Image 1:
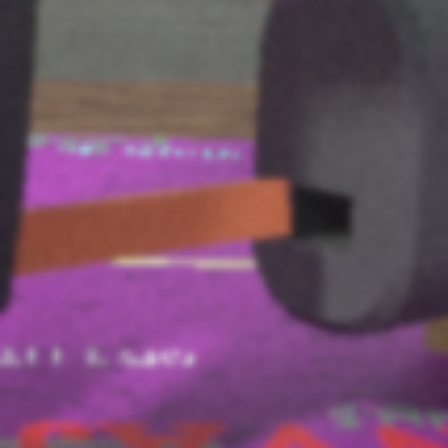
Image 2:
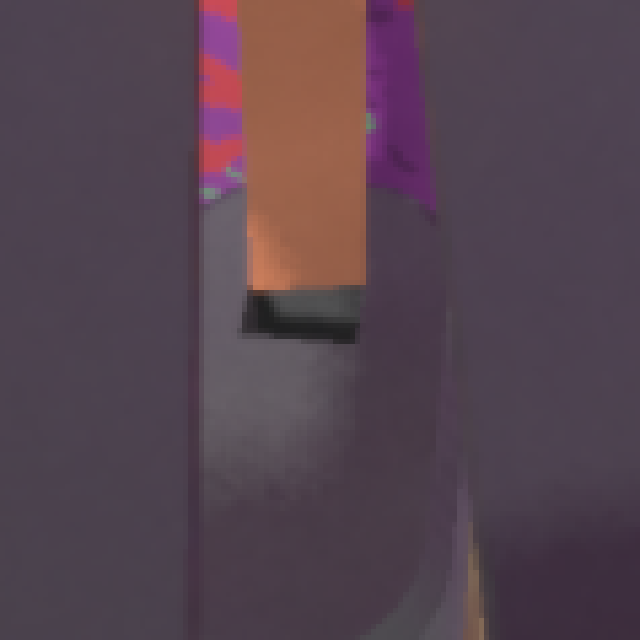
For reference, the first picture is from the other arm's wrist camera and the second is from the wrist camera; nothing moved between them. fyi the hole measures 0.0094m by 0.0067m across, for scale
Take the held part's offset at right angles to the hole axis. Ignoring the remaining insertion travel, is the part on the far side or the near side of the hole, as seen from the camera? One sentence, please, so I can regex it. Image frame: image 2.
It is on the near side.
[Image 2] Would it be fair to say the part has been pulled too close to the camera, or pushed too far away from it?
pulled
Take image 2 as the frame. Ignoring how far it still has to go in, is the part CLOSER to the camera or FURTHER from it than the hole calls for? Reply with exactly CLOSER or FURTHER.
CLOSER
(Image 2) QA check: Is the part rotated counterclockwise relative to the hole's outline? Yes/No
Yes
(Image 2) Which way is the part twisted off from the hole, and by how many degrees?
Counterclockwise, 10°
